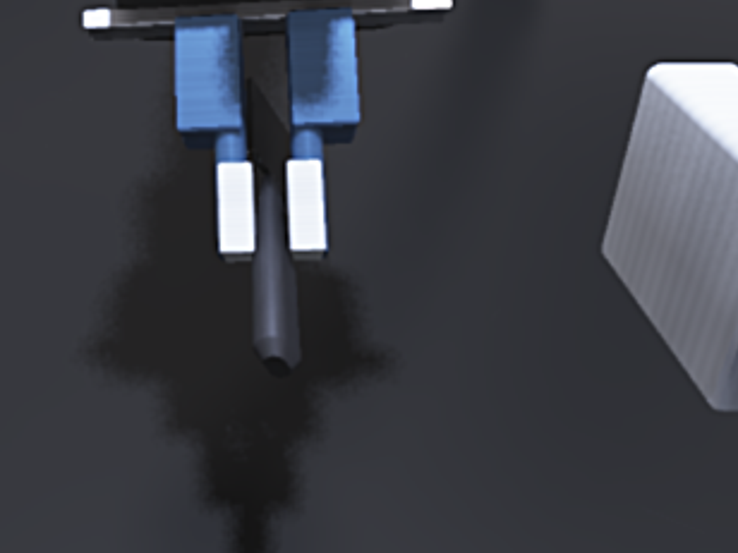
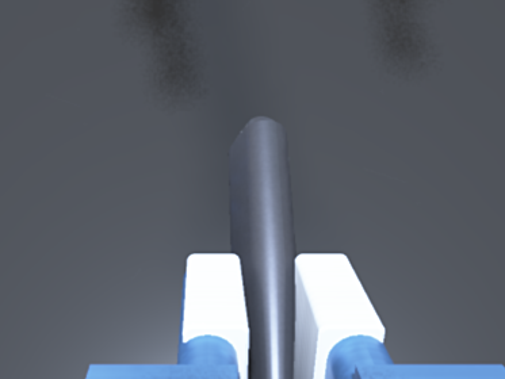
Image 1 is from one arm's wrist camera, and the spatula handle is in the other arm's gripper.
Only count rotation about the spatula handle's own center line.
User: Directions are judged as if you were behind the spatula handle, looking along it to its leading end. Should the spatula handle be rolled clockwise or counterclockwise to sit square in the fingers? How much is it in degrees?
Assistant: counterclockwise, 25°
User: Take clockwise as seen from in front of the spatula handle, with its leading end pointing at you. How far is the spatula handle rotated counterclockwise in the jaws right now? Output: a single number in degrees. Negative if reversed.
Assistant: 25
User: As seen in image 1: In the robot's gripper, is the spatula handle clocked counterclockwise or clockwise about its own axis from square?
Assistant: counterclockwise
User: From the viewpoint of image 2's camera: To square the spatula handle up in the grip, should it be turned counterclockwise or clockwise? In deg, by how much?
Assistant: counterclockwise, 25°
